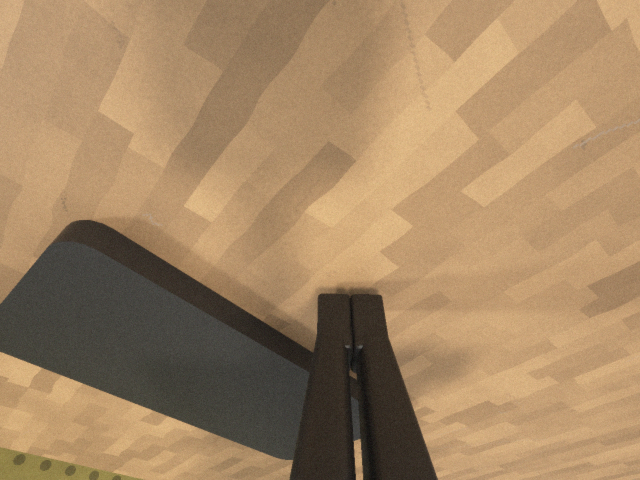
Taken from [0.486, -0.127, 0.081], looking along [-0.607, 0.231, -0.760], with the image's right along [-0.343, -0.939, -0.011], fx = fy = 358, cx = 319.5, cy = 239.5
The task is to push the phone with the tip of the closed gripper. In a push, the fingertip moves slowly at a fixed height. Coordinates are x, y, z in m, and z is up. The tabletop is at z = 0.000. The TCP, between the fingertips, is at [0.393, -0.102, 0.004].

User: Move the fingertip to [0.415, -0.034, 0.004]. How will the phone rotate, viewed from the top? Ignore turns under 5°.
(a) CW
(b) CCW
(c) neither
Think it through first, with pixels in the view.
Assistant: The push goes from [348, 307] to [140, 310].
In the view, it goes mostly left.
The center of mass is at [219, 378].
The push's line passes above the center of mass.
Pushing left, above the center of mass, turns it counterclockwise.
Answer: b
